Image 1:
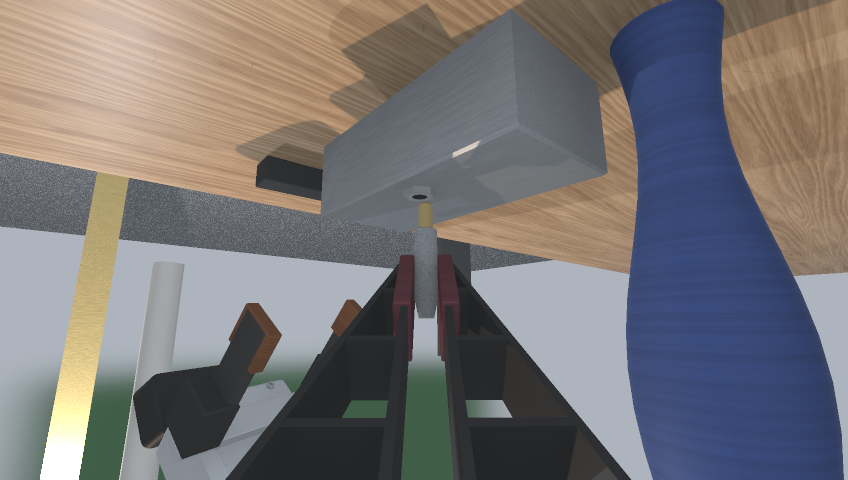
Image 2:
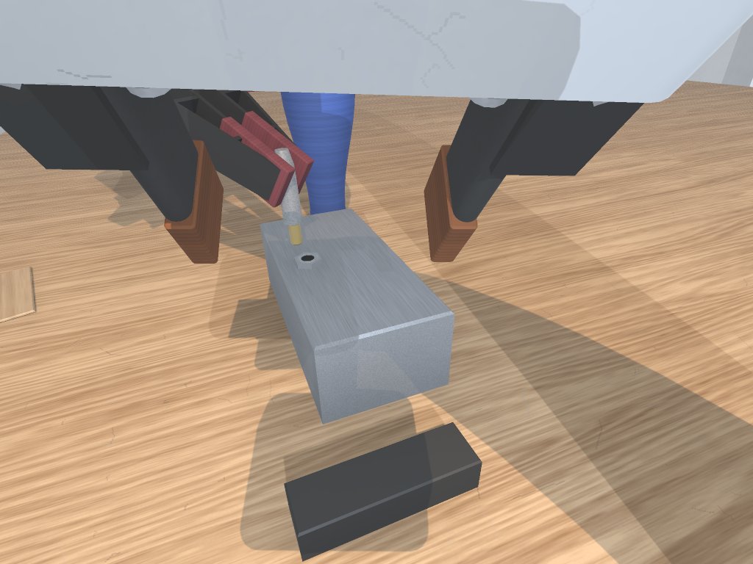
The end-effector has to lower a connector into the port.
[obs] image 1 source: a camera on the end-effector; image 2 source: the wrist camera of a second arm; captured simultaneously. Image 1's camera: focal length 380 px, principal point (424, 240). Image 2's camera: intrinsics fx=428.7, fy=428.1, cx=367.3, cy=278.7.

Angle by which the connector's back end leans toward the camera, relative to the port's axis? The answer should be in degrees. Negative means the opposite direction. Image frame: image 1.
3
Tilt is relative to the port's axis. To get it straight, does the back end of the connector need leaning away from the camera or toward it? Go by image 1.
Away from the camera
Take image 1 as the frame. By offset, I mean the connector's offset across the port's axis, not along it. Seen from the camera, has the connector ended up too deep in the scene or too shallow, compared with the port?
Too shallow
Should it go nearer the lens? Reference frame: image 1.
No
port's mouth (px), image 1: (419, 197)
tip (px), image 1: (425, 203)
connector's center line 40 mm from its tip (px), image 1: (426, 307)
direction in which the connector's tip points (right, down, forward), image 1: [-0.01, -0.97, 0.26]
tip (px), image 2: (297, 243)
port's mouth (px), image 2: (307, 258)
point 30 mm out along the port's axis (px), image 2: (300, 196)
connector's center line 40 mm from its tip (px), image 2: (282, 158)
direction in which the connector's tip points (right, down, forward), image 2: [0.07, 0.87, 0.49]
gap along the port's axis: 5.0 mm
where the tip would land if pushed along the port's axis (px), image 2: (298, 253)
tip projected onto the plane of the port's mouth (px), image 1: (425, 191)
